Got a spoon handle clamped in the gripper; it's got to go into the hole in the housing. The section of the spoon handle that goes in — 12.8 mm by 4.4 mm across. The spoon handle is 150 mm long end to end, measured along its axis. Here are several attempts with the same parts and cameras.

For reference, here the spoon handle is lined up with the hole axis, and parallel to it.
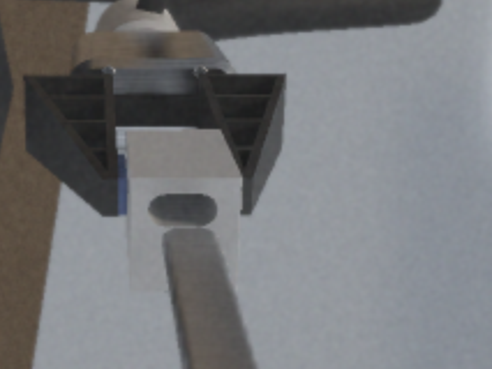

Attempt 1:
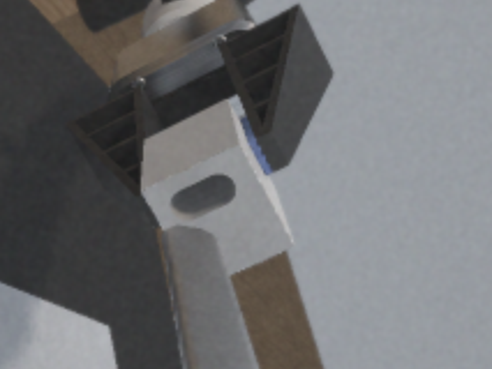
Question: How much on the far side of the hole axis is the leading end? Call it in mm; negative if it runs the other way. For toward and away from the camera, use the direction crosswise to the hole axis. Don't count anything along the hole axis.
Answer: +2.1
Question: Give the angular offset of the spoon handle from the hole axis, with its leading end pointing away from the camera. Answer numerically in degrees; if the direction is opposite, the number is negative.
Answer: 0
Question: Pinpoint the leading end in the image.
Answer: (188, 232)
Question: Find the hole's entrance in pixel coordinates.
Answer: (202, 197)
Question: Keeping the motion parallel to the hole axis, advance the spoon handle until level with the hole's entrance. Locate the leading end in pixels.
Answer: (186, 206)

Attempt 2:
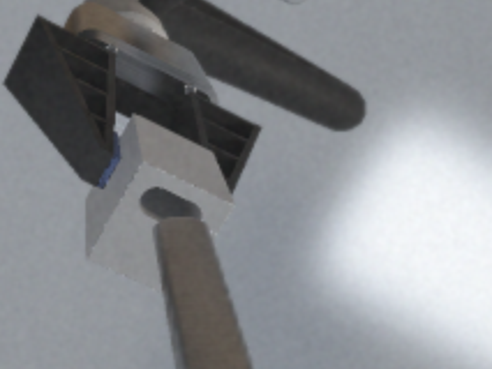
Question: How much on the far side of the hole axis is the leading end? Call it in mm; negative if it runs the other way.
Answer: -5.8
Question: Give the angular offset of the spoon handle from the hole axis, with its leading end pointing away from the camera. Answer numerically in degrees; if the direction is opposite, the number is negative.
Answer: 0
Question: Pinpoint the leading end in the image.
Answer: (179, 222)
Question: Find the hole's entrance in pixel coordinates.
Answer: (170, 209)
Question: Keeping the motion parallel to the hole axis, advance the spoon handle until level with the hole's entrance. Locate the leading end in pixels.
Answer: (170, 188)

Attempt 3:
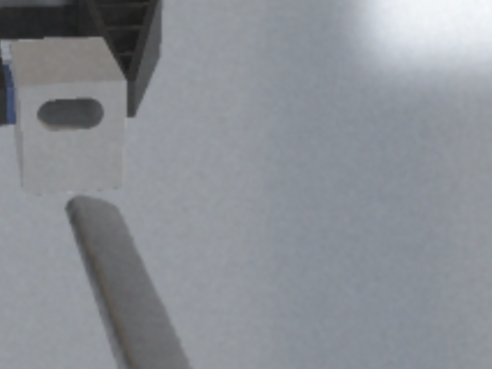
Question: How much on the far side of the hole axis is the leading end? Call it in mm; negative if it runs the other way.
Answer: +8.8
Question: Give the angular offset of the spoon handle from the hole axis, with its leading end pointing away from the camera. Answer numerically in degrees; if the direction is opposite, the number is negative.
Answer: 0
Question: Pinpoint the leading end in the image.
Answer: (90, 202)
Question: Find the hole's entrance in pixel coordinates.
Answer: (70, 114)
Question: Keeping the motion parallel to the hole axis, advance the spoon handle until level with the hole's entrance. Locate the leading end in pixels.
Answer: (73, 147)

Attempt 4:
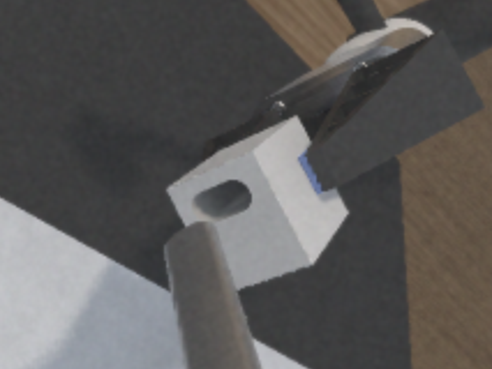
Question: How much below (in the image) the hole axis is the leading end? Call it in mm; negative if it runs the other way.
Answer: +0.6
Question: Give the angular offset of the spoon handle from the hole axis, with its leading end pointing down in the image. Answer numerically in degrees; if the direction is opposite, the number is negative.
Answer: -2
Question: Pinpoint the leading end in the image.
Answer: (188, 232)
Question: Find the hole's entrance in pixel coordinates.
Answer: (221, 201)
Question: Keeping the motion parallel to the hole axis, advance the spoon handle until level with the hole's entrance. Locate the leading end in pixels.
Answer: (220, 203)
